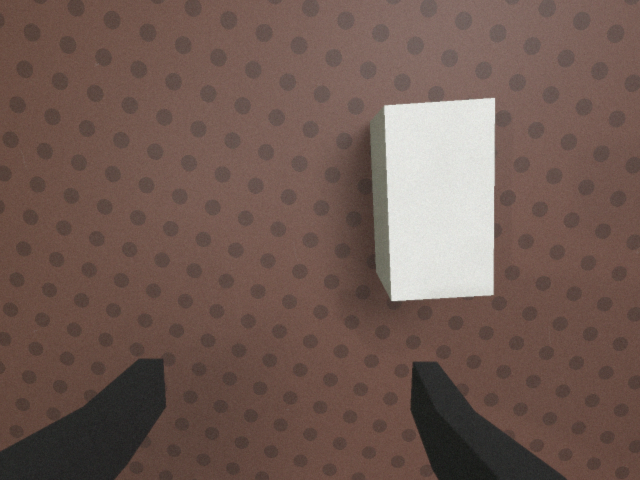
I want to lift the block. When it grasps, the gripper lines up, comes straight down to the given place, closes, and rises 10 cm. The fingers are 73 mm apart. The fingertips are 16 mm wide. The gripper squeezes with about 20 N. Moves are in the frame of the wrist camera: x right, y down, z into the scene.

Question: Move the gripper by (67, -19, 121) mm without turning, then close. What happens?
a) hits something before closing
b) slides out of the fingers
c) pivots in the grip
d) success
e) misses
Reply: d

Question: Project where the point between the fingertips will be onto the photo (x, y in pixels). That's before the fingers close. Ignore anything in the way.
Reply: (416, 279)

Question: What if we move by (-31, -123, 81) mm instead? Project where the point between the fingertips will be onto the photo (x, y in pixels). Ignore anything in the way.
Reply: (238, 78)

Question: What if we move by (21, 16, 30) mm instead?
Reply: (350, 399)
